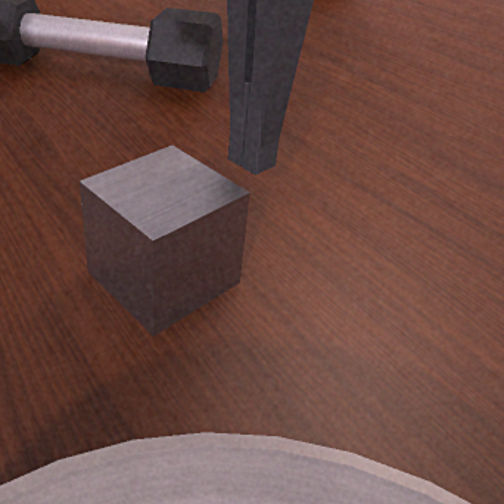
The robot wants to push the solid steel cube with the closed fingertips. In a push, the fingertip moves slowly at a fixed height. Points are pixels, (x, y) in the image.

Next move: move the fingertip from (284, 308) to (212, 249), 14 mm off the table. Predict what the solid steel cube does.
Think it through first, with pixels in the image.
In the image, it goes mostly left.
The center of mass is at (163, 234). Projected to the push's height, it's at (163, 251).
The push's line passes above the center of mass.
Pushing left, above the center of mass, turns it counterclockwise.
Answer: It slides, and turns counterclockwise by about 20° (seen from above).
